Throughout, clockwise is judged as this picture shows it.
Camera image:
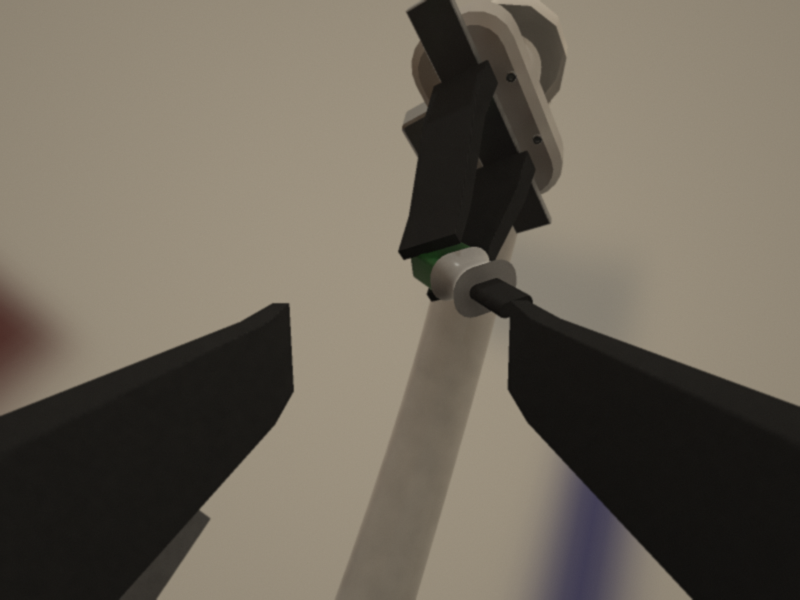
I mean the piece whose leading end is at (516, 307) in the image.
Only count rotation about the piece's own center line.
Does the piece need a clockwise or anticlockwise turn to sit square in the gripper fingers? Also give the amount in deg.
Anticlockwise, 24.5°
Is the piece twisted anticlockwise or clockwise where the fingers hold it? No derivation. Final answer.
Clockwise
